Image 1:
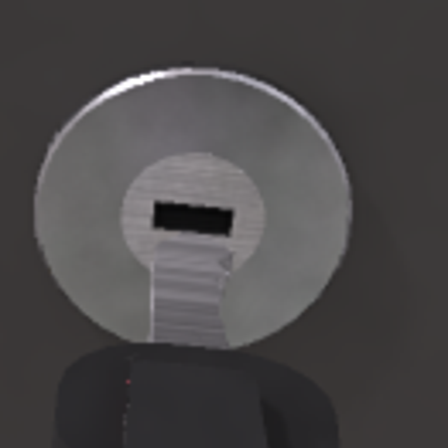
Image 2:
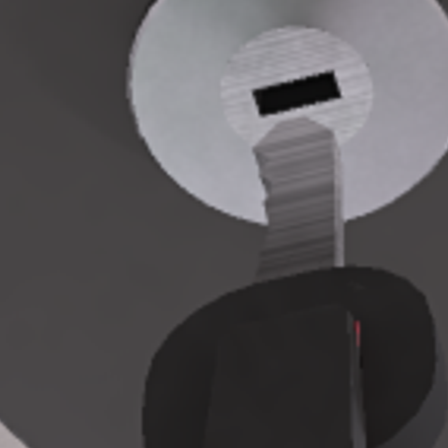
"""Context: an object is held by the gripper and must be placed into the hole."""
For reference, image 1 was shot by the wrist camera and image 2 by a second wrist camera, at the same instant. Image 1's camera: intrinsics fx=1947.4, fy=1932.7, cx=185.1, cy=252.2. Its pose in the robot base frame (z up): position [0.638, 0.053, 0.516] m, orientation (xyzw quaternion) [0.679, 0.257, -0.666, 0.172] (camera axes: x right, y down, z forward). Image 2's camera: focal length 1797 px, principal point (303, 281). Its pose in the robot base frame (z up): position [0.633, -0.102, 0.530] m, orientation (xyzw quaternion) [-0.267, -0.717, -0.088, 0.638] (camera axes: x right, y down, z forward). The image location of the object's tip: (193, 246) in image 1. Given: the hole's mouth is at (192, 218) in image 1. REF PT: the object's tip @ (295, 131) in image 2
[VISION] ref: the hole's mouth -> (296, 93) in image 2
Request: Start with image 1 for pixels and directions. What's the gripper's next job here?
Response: It's lined up and straight, so push it straight in.
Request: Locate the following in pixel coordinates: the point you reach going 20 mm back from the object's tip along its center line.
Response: (194, 359)
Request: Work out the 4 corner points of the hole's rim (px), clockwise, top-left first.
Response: (154, 200), (234, 209), (230, 236), (151, 228)
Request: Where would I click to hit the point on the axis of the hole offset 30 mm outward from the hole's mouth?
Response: (194, 386)
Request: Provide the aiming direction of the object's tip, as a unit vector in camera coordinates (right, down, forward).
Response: [0.00, -0.44, 0.90]
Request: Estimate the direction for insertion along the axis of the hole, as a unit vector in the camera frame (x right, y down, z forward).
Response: [0.00, -0.44, 0.90]
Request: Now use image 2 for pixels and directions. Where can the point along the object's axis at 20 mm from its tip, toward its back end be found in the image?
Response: (294, 285)
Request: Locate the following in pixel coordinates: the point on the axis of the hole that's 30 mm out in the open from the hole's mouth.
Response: (295, 323)
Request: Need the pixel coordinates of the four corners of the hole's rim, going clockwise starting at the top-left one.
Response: (251, 90), (333, 69), (342, 97), (260, 117)
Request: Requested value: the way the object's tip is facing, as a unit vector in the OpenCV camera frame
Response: [0.00, -0.62, 0.78]
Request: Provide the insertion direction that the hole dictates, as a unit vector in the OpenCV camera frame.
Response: [0.00, -0.62, 0.78]
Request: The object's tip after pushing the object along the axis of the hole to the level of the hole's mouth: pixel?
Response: (296, 93)
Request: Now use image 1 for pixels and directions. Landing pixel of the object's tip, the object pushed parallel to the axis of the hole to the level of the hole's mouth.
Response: (193, 218)
